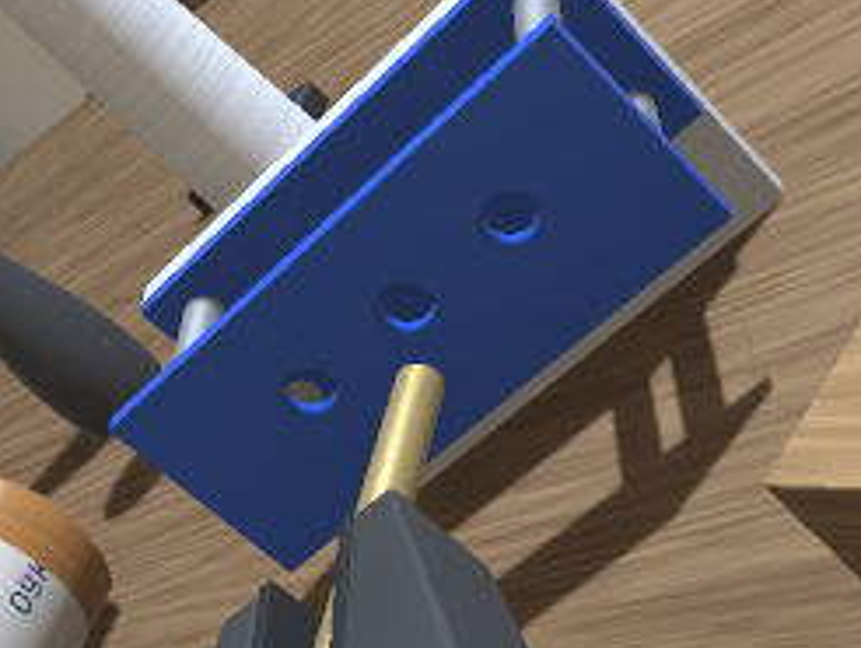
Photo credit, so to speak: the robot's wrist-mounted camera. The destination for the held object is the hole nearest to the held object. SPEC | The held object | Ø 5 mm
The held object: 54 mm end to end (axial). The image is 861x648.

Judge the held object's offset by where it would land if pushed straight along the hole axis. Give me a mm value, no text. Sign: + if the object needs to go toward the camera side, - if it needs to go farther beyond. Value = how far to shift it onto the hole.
2
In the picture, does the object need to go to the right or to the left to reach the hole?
It needs to go to the left.
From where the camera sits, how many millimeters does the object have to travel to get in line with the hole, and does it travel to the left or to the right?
2 mm, to the left
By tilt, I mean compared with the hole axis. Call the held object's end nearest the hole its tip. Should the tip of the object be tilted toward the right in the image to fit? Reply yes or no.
no
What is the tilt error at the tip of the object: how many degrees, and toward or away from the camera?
7° toward the camera
